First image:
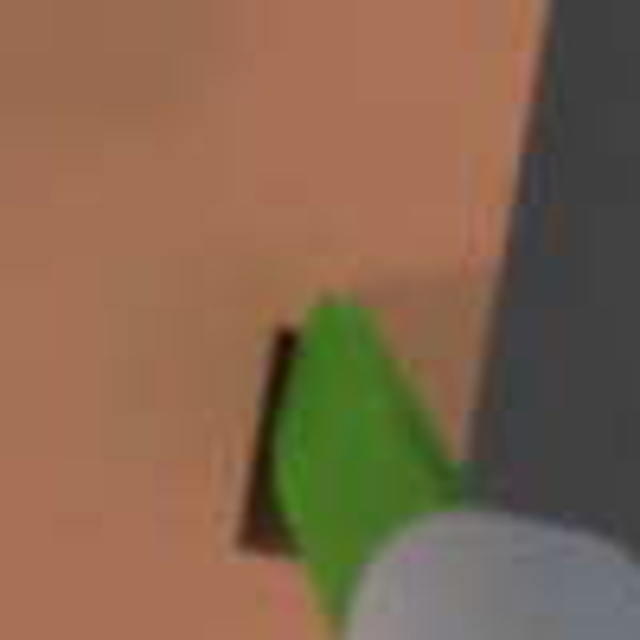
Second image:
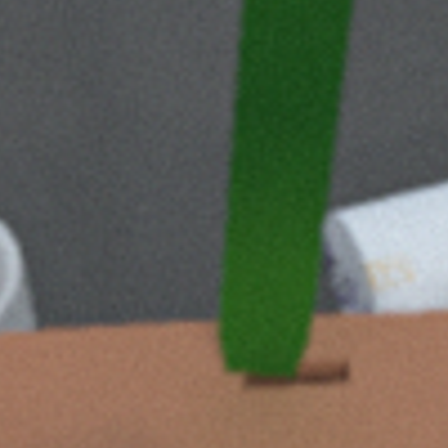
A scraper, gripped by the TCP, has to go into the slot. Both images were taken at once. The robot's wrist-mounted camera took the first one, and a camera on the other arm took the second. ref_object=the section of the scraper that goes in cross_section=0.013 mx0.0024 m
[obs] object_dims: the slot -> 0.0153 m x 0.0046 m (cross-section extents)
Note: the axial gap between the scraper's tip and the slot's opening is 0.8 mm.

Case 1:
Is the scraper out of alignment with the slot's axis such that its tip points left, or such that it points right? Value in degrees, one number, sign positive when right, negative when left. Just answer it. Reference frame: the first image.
-1
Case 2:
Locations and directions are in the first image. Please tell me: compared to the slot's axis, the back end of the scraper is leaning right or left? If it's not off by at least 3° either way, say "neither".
neither
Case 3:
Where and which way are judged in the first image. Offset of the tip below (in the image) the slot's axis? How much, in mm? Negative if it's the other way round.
-5
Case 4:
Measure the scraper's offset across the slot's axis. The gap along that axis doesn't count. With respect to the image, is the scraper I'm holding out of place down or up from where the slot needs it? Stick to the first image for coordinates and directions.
up
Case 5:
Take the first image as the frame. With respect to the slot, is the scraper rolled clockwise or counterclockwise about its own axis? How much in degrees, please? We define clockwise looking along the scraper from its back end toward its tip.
clockwise, 3°
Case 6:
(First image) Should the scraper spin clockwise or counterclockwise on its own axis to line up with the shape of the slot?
counterclockwise
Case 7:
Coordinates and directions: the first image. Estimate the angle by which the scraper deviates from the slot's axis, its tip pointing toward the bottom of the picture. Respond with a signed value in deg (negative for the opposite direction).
-7
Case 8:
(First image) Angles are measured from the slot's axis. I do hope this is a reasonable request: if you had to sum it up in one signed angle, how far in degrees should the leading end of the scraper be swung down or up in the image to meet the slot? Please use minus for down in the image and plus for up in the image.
-7°
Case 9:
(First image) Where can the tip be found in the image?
(303, 367)
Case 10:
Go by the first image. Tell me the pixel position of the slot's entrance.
(288, 443)
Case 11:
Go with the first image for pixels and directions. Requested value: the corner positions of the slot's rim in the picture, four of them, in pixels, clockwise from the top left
(274, 324), (344, 336), (303, 562), (234, 550)
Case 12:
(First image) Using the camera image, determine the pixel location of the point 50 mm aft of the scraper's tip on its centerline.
(409, 584)
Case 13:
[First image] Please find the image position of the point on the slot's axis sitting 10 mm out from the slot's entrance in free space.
(302, 464)
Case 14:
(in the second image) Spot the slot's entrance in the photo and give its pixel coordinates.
(296, 374)
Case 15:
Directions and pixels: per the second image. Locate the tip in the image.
(260, 372)
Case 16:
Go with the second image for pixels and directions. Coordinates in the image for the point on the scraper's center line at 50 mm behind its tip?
(289, 81)
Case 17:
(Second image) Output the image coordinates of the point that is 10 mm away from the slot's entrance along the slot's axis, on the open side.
(294, 326)
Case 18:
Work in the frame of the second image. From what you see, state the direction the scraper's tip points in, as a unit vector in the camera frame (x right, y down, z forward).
[-0.09, 0.73, 0.68]
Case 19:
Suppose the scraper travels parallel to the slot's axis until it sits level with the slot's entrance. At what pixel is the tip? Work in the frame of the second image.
(260, 376)
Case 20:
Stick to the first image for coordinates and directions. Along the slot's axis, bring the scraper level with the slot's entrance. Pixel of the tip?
(302, 365)
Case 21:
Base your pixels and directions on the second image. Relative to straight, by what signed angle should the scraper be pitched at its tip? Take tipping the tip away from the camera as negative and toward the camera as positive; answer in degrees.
-3°
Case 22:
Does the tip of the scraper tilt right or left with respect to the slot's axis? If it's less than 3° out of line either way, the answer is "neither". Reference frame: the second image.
left
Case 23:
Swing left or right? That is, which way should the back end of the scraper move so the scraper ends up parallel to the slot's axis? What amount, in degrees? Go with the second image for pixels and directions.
left, 7°
